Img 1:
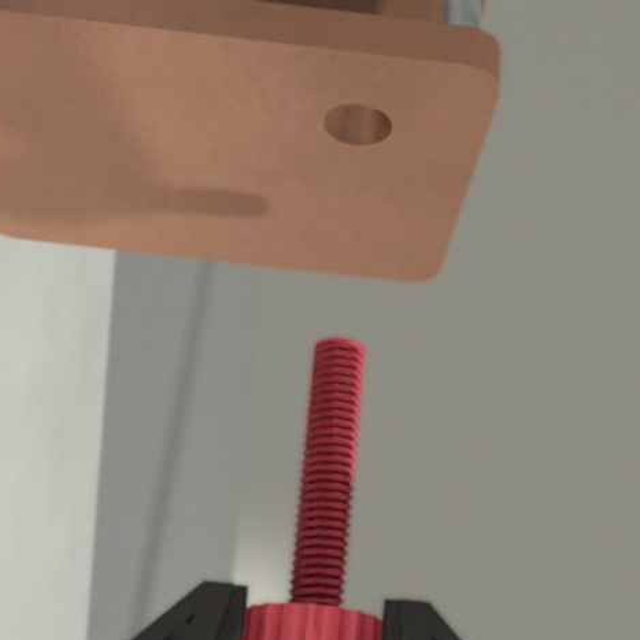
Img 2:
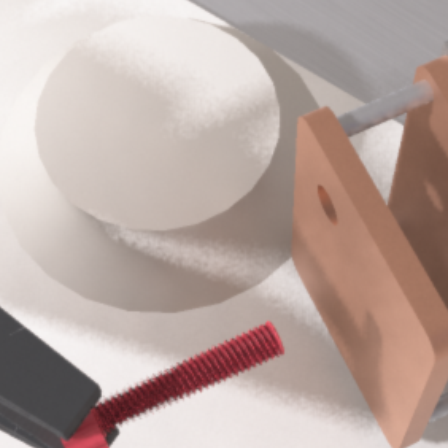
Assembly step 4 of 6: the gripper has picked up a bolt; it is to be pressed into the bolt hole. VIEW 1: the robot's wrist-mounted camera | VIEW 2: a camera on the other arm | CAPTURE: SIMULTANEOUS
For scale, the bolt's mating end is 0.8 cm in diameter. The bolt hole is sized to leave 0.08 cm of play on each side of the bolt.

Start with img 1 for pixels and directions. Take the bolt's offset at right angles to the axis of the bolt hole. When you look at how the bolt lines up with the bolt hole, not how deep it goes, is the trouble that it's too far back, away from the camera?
Yes
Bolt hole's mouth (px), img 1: (357, 125)
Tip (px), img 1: (339, 347)
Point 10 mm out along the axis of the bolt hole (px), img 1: (351, 188)
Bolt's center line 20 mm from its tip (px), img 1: (327, 474)
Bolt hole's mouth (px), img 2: (327, 205)
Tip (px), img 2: (276, 337)
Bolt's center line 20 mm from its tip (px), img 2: (188, 377)
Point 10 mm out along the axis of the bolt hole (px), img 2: (285, 223)
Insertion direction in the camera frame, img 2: [0.90, -0.41, 0.15]
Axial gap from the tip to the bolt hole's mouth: 23.4 mm
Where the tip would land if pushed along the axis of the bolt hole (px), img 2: (377, 291)
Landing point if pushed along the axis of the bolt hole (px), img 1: (352, 211)
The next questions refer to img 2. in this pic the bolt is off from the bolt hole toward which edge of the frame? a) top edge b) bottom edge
b
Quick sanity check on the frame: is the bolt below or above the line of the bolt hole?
Below
